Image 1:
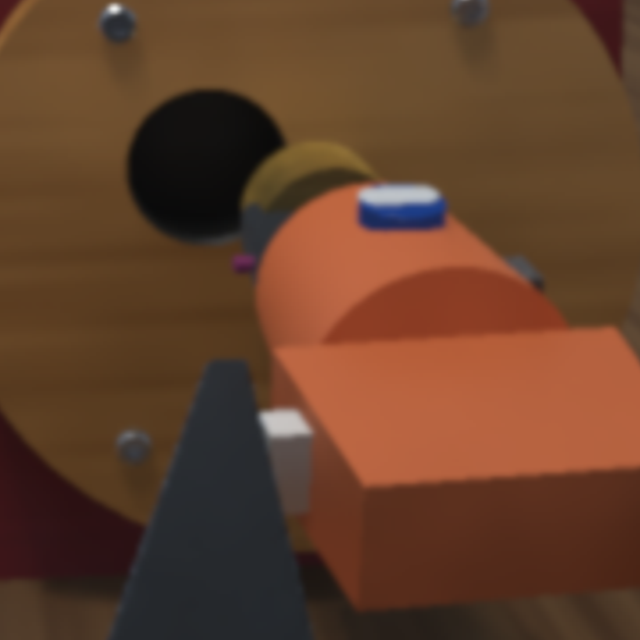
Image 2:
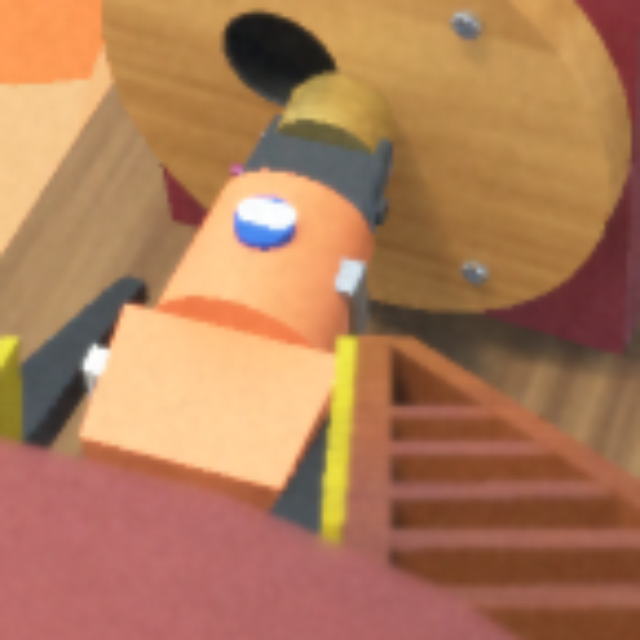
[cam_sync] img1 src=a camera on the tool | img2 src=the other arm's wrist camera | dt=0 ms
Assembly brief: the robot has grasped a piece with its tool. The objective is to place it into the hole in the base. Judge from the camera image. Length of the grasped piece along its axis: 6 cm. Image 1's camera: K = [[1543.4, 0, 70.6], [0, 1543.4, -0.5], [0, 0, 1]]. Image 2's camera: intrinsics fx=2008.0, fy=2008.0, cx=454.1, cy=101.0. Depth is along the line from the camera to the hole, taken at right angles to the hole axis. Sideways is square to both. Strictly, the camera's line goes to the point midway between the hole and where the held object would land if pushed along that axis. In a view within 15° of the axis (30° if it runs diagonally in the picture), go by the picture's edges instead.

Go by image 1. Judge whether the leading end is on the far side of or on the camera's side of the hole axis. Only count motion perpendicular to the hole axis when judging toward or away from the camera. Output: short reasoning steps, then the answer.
Image 1: leading end at (305, 200), hole at (207, 167)
Image 2: leading end at (348, 105), hole at (280, 61)
Let g be the gap along the axis, d the offset away from image 1's camera, and s the offset to the right in image 1
s ≈ 8.1 mm
In image 1 it looks 6.6 mm out along the axis: 0.32 g + 0.94 d - 0.07 s = 6.6
In image 2 it looks -0.2 mm out along the axis: 0.78 g + 0.4 d - 0.48 s = -0.2
Solving: g = 1.0 mm, d = 7.3 mm
Final answer: far side
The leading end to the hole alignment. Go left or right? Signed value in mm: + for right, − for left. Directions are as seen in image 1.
-8.1
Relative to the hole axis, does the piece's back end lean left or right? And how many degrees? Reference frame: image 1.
4° right
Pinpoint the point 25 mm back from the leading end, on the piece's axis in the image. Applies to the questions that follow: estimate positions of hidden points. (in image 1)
(378, 307)
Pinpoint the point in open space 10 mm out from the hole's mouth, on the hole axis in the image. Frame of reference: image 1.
(218, 198)
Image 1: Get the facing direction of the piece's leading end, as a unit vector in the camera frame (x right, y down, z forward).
[-0.12, -0.26, 0.96]
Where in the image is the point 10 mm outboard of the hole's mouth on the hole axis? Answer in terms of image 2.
(247, 111)
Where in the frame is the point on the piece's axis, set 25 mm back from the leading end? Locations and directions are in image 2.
(285, 249)
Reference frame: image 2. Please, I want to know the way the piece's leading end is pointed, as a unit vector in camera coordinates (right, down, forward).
[0.29, -0.73, 0.62]
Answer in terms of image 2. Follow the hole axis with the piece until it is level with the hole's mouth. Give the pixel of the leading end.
(351, 100)
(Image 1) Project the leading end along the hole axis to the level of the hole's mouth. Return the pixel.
(303, 197)
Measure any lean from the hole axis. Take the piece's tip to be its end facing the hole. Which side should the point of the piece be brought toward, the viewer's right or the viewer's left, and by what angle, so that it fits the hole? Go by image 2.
The viewer's right, 7°
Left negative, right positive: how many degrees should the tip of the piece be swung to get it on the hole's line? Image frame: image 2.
7°
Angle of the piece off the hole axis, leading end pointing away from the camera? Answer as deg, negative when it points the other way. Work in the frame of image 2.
-1
